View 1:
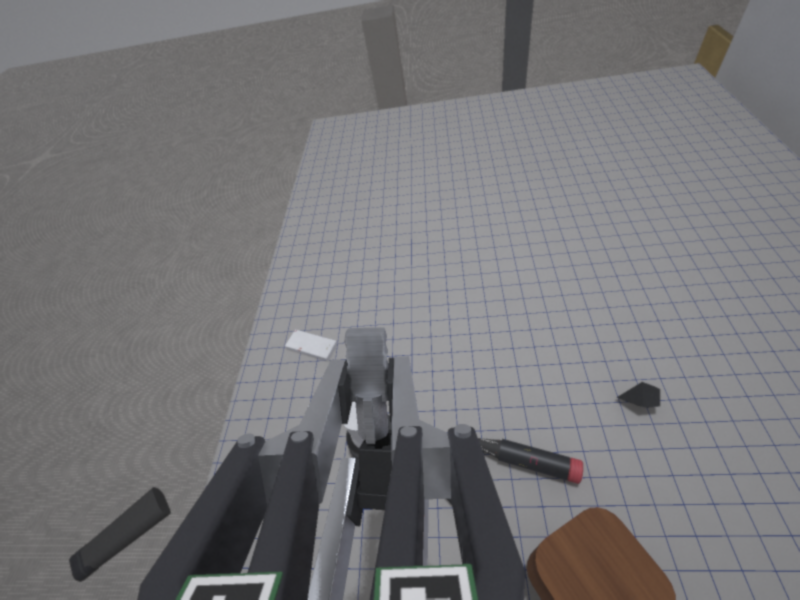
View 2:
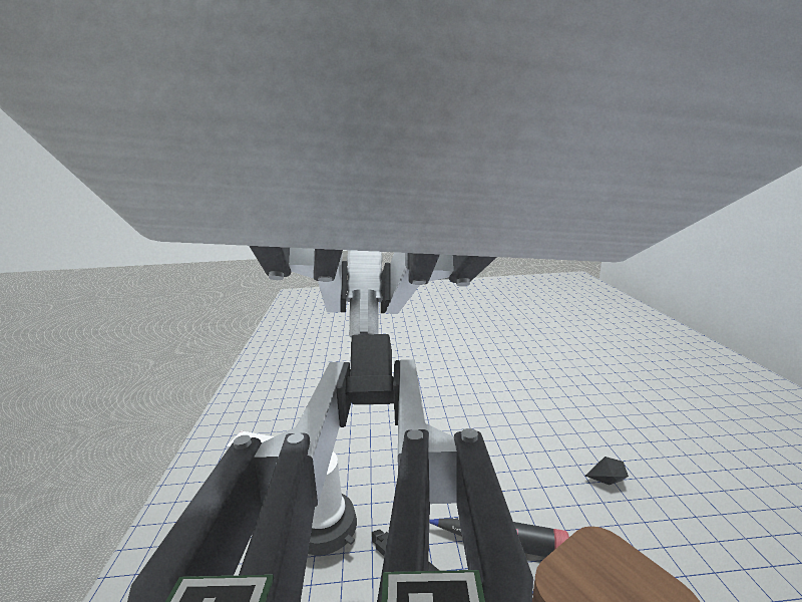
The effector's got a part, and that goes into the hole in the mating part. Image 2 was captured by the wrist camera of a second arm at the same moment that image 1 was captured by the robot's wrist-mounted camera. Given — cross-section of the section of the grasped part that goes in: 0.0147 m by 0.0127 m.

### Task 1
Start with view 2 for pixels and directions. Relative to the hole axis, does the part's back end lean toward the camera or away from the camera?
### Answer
toward

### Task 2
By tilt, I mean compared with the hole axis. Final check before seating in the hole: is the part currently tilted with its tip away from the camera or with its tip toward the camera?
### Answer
It is tilted with its tip 11° away from the camera.
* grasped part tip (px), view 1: [373, 432]
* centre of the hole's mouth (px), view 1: [382, 439]
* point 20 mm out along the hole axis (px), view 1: [380, 392]
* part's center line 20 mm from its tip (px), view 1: [369, 389]
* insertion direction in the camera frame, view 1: [0.03, 0.99, 0.10]
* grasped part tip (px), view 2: [363, 336]
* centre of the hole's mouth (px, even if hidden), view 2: [372, 342]
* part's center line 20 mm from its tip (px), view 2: [364, 292]
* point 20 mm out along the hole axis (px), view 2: [372, 300]
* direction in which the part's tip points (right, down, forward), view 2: [0.01, 0.96, -0.27]
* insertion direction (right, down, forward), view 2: [0.02, 0.90, -0.44]
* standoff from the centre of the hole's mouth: 2.8 mm
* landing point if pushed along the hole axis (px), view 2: [363, 342]
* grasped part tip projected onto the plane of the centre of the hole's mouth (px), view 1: [373, 438]

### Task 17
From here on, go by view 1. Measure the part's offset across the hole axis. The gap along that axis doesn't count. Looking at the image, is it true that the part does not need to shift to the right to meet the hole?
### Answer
No
